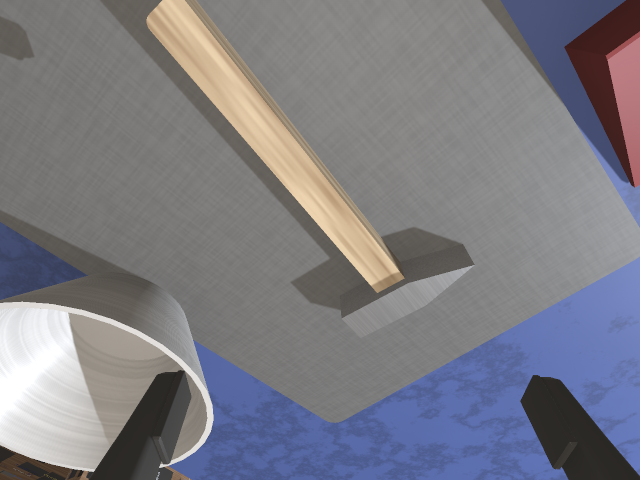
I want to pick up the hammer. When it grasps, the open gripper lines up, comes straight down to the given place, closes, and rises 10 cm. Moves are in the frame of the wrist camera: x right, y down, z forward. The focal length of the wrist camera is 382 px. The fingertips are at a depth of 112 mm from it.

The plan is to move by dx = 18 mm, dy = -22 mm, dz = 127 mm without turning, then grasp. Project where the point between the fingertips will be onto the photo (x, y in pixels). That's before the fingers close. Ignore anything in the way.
(366, 273)

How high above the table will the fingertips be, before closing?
2 mm

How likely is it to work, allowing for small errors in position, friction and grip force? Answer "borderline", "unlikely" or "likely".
likely

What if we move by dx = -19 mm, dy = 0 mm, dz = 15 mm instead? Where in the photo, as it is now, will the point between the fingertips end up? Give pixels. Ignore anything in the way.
(295, 368)

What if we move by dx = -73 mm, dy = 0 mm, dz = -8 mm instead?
(93, 396)

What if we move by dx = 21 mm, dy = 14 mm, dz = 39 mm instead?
(401, 384)

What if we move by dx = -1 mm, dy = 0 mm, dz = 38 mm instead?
(345, 348)
